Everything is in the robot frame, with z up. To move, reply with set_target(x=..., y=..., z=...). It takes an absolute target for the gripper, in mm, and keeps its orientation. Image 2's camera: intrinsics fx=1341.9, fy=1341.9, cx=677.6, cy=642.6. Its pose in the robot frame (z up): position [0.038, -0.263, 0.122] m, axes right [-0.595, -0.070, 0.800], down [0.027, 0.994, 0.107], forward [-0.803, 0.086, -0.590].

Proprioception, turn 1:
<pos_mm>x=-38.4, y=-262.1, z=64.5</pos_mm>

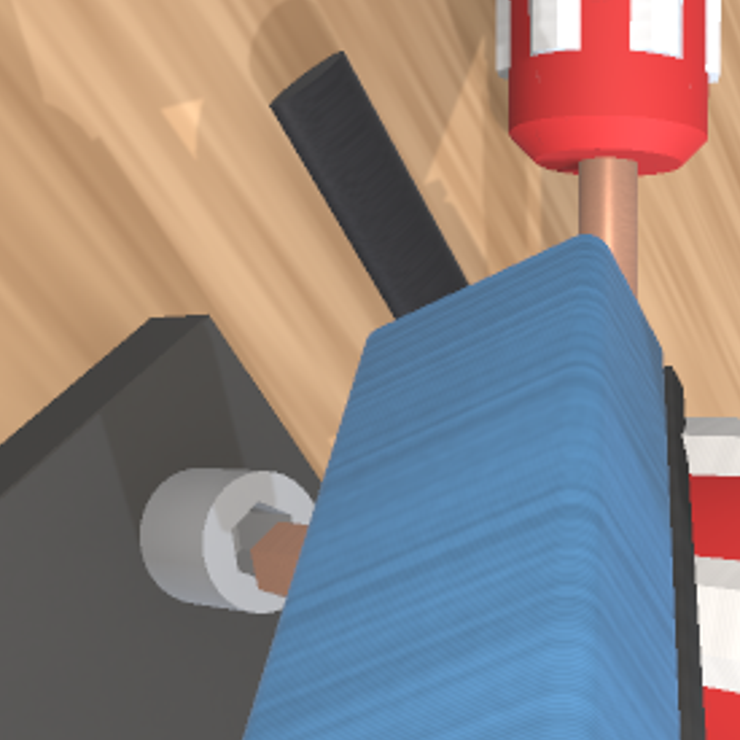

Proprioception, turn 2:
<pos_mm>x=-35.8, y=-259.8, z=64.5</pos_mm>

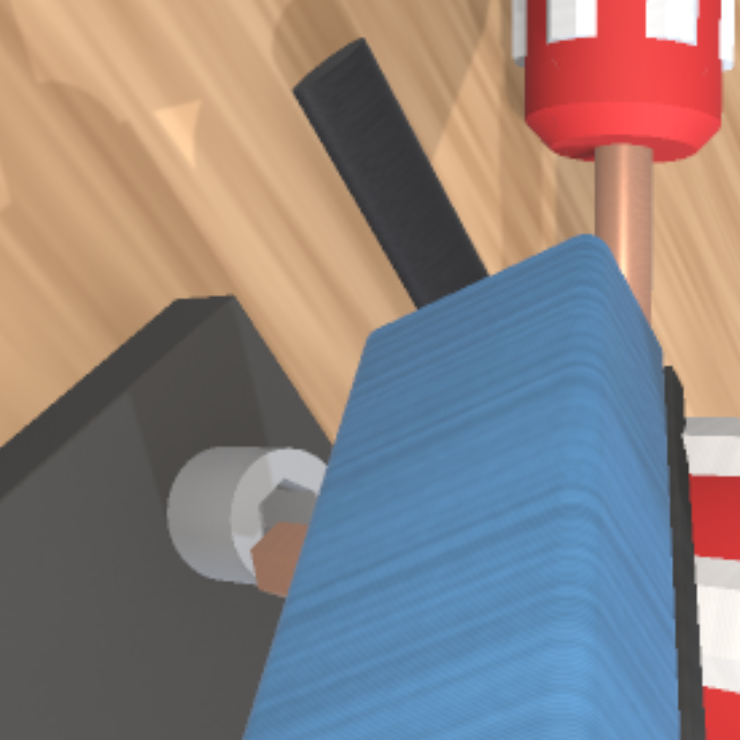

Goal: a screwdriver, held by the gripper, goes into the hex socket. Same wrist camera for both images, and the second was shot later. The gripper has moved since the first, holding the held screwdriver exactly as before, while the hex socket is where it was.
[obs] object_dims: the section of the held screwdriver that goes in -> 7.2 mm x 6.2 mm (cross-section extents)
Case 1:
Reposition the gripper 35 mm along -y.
set_target(x=-35.8, y=-294.8, z=64.5)
